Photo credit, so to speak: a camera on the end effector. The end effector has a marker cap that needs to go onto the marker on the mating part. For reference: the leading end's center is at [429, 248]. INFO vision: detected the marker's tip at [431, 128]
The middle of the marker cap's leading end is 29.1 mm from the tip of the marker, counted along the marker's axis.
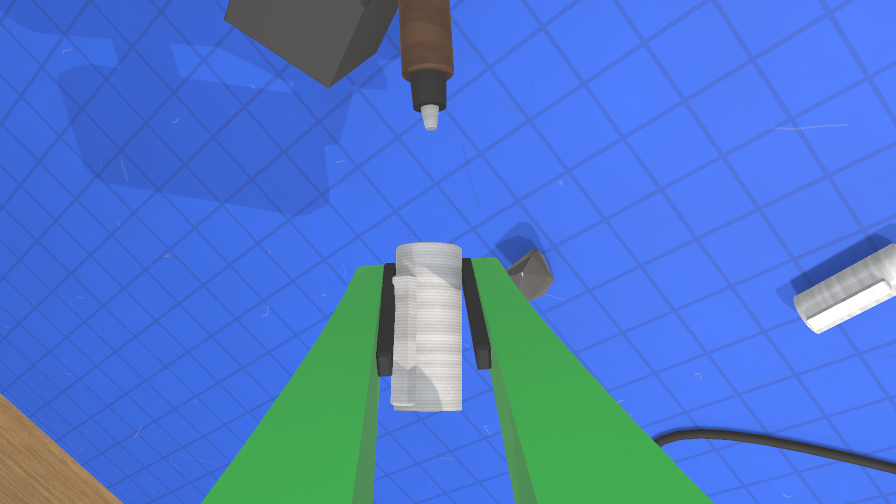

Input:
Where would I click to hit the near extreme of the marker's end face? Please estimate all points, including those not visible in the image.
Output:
[431, 127]
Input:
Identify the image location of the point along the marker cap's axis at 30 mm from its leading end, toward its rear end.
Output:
[428, 396]
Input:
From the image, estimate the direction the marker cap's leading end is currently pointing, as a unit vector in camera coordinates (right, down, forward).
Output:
[0.00, -0.98, 0.19]
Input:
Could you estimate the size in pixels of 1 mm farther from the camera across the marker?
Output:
1.4
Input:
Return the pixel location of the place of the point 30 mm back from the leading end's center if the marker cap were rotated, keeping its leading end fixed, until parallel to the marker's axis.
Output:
[437, 395]
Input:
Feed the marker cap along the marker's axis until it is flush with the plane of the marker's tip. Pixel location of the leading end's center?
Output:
[421, 112]
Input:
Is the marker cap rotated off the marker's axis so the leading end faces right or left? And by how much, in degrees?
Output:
Right, 3°
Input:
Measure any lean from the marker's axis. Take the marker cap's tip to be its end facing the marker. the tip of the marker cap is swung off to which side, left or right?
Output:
right
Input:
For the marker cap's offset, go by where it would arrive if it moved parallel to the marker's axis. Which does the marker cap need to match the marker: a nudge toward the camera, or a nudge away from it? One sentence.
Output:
It needs a nudge away from the camera.
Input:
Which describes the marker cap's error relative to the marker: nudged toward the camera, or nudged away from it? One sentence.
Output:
It's nudged toward the camera.
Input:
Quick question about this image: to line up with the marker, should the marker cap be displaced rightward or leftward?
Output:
It should be displaced rightward.
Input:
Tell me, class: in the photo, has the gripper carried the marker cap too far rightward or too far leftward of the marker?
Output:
It has carried it too far leftward.
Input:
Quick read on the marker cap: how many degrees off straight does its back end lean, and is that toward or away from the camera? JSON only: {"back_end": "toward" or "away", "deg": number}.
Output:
{"back_end": "toward", "deg": 2}
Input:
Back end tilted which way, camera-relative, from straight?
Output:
Toward the camera.
